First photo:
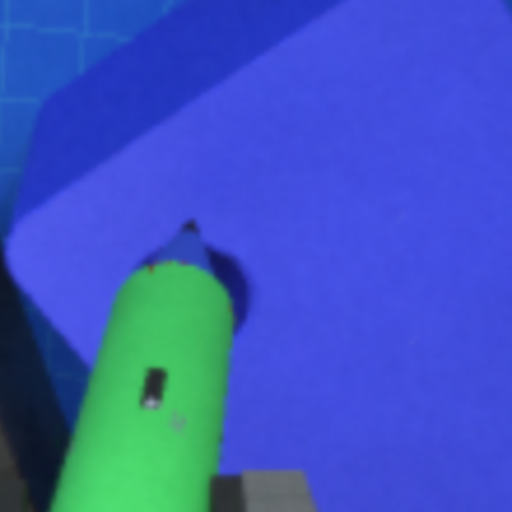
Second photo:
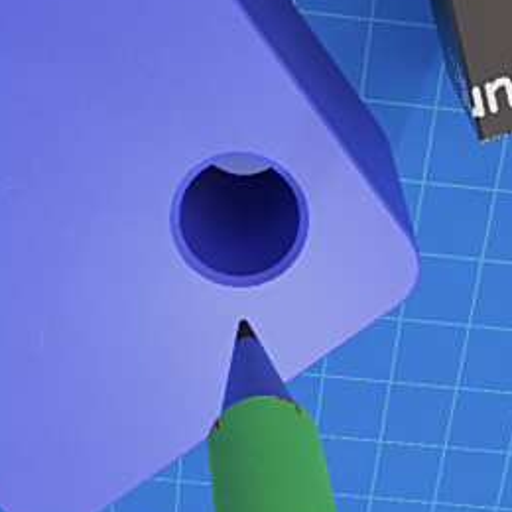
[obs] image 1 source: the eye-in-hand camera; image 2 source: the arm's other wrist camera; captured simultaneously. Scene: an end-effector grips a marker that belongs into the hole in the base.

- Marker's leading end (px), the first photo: (191,224)
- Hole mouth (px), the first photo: (190,304)
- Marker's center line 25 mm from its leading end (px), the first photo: (175,303)
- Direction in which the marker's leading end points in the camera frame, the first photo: [0.13, -0.45, 0.88]
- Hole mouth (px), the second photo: (239,221)
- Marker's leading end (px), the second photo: (243,323)
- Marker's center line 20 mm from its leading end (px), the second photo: (256,402)
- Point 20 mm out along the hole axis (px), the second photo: (237,281)
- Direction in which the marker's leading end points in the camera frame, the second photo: [-0.10, -0.60, 0.80]
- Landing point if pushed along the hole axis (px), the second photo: (243,313)
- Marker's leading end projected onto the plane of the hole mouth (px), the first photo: (190,214)
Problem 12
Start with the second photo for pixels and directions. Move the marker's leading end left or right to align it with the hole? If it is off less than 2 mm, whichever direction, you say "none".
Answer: none
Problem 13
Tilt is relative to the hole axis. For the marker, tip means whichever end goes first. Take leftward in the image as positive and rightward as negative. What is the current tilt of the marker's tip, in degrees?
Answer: 5°
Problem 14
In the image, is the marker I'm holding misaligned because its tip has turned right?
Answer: No
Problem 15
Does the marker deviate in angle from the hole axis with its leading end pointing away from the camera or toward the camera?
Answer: Toward
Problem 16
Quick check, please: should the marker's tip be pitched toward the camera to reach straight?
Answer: No
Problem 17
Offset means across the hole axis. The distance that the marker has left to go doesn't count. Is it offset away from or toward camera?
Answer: Away
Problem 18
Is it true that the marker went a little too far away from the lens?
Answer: Yes
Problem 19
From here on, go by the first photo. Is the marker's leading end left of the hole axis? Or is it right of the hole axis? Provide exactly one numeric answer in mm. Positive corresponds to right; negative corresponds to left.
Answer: 0.6
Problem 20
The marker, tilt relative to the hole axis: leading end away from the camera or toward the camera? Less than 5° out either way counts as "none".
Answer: none
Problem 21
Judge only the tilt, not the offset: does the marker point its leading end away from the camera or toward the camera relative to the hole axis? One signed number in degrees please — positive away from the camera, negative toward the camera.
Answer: 4
